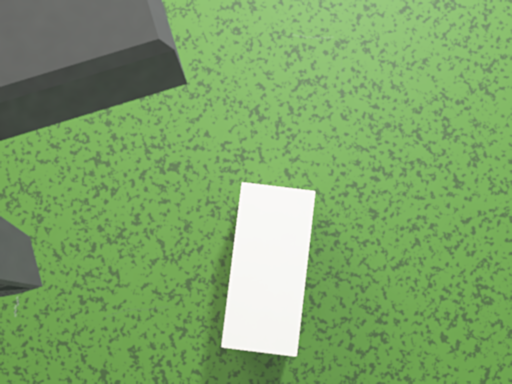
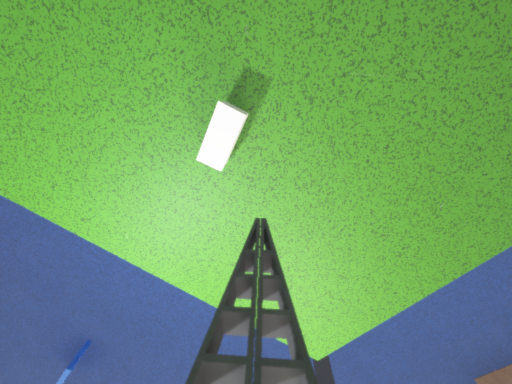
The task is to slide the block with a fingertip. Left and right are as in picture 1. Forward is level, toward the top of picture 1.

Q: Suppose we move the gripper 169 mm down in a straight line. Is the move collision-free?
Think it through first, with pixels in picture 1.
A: Path of the gripper's tip: (23, 265) to (153, 258)
Height above the table: 181 mm to 11 mm
Nothing is in the way.
Answer: Yes
